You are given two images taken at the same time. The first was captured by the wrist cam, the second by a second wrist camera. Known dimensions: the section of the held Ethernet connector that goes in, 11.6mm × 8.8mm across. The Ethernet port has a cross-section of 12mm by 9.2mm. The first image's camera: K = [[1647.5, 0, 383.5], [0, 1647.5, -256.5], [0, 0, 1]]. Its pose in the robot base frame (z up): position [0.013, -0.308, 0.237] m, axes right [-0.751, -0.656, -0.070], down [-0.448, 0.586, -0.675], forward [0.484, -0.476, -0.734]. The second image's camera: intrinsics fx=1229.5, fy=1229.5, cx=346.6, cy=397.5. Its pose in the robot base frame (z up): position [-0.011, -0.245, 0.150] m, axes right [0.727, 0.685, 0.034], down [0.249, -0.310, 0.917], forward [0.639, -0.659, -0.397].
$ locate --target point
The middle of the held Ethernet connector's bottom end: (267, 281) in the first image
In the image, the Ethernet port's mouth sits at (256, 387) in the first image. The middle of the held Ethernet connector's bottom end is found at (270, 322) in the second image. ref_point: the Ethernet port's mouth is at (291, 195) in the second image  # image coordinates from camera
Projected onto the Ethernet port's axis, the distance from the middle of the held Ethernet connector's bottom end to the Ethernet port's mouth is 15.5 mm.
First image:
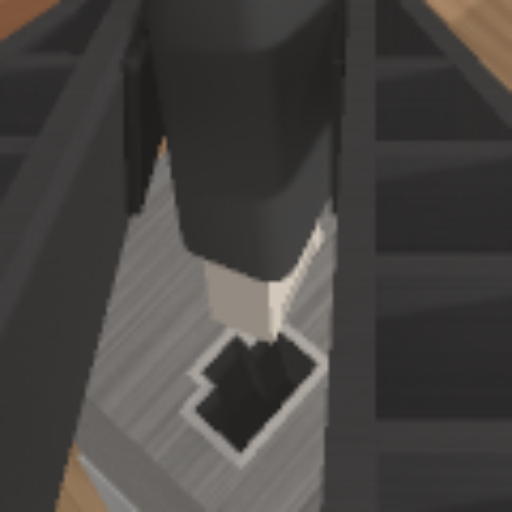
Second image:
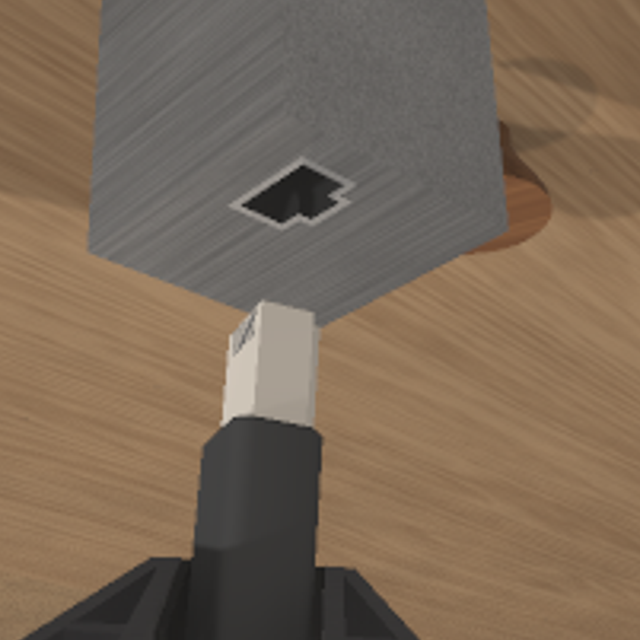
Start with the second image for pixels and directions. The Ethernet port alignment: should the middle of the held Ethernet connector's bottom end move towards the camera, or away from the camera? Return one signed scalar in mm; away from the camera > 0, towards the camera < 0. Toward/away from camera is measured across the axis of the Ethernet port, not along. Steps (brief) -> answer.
The second image: tip at (270, 322), Ethernet port at (291, 195)
The first image: tip at (267, 281), Ethernet port at (256, 387)
Let g be the gap along the axis, d the offset away from the second image's camera, and s the offset to the right in the second image
s ≈ -2.8 mm
In the second image it looks 15.4 mm out along the axis: 0.84 g + 0.54 d + 0.01 s = 15.4
In the first image it looks 8.9 mm out along the axis: 0.39 g + 0.86 d + 0.33 s = 8.9
Solving: g = 15.6 mm, d = 4.4 mm
So: -4.4

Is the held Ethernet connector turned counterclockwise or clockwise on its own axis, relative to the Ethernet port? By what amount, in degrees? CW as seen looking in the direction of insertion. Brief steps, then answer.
Across its tip, its midline runs from (237, 315) to (304, 330)
Matched to the Ethernet port, that would run from (242, 311) to (297, 334)
So it's rolled about 19° counterclockwise
So: counterclockwise, 19°

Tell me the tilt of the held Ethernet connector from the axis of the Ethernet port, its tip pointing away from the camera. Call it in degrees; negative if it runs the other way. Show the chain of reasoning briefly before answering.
Tip at (270, 322)
30 mm back along its center line: (252, 562)
If it were straight, that would be at (273, 560)
The difference has a component of 2.6 px away from the camera
At about 2.44 px/mm, that's 2.6 / 2.44 = 1.1 mm
Its back end leans asin(1.1 / 30) = 2° that way, so its tip points towards the camera
So: -2

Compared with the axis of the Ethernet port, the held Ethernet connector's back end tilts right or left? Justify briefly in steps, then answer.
Tip at (270, 322)
30 mm back along its center line: (252, 562)
If it were straight, that would be at (273, 560)
The difference has a component of 21.4 px left
At about 8.84 px/mm, that's 21.4 / 8.84 = 2.4 mm
Its back end leans asin(2.4 / 30) = 5° that way, so its tip points right
So: left
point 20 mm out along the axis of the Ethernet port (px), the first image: (230, 306)
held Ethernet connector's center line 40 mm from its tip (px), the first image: (248, 52)
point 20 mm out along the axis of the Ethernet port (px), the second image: (294, 339)
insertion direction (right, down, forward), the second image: [-0.03, -0.92, 0.40]
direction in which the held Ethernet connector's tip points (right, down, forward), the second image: [0.05, -0.93, 0.37]
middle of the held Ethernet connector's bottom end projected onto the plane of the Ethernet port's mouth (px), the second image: (269, 214)
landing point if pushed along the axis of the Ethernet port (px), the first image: (285, 344)

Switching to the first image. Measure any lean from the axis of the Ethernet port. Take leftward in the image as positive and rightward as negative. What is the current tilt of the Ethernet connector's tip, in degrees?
5°

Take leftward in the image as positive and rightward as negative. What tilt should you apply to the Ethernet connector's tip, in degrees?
-5°
